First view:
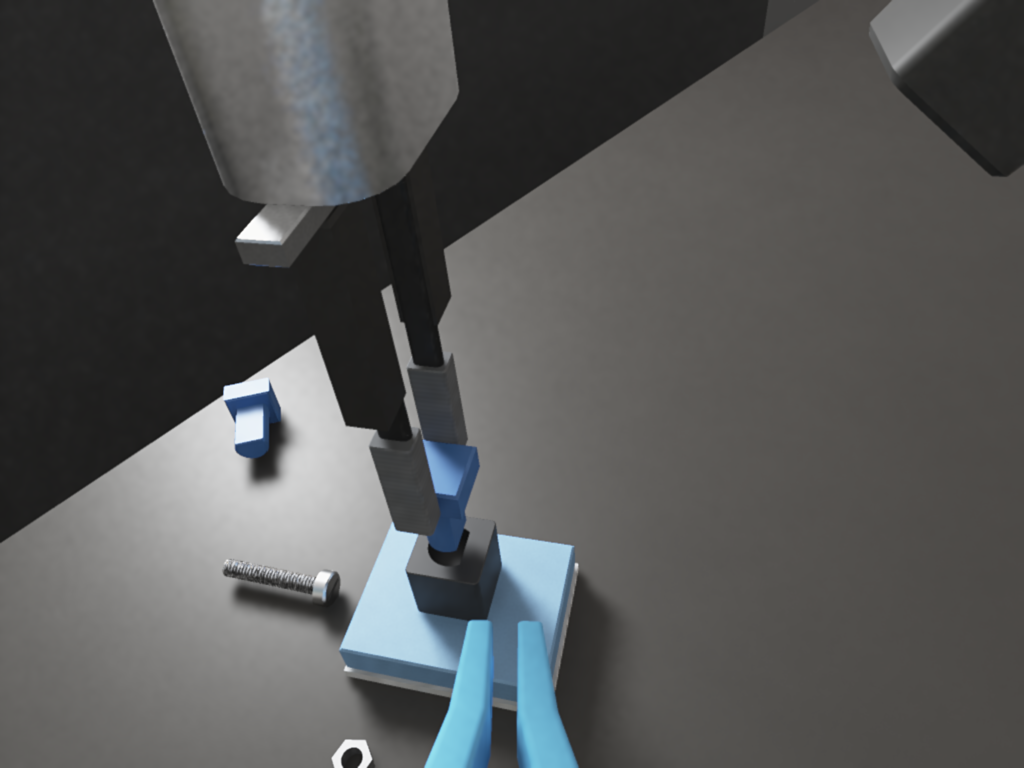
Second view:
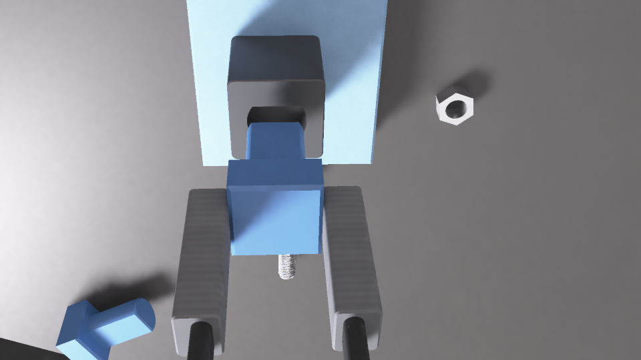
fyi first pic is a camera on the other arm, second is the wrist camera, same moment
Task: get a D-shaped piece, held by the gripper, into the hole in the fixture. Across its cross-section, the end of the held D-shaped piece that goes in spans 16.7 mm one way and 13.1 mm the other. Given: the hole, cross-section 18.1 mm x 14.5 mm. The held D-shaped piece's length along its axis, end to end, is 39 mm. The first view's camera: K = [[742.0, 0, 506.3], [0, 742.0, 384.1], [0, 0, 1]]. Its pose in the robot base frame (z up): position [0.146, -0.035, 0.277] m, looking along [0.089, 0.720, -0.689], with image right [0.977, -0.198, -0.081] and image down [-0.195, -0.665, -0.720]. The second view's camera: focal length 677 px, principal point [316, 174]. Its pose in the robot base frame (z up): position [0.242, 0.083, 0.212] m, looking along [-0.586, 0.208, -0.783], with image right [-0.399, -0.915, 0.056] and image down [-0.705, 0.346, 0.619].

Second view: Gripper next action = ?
It's lined up and straight, so guide it straight in.
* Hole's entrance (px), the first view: [451, 545]
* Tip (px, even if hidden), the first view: [449, 534]
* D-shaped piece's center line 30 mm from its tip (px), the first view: [438, 483]
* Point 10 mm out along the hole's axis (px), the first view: [447, 530]
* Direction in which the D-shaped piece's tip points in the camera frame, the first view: [0.08, 0.72, 0.69]
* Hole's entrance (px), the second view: [276, 121]
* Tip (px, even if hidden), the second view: [275, 134]
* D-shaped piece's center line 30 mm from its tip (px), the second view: [276, 200]
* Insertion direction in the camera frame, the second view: [-0.06, -0.62, 0.78]
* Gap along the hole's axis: 7 mm
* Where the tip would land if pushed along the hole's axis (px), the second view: [275, 121]
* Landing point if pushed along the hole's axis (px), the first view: [452, 544]
